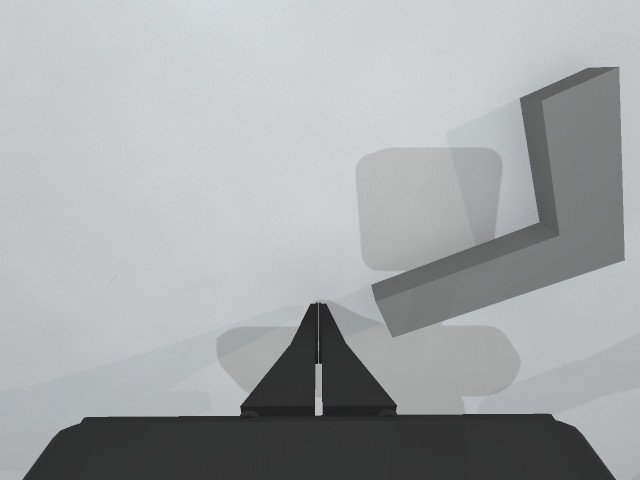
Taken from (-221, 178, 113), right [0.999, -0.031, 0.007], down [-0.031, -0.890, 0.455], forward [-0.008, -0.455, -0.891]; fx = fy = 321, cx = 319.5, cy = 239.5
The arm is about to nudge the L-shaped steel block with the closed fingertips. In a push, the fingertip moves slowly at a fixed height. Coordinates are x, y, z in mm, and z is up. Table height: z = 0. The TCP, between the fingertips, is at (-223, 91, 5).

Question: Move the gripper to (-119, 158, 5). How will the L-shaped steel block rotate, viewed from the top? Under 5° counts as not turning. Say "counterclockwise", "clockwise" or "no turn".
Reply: clockwise

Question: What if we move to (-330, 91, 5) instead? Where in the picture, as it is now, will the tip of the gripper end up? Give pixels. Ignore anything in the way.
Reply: (68, 314)

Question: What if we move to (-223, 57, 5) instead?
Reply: (320, 364)

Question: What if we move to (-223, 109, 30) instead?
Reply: (316, 314)
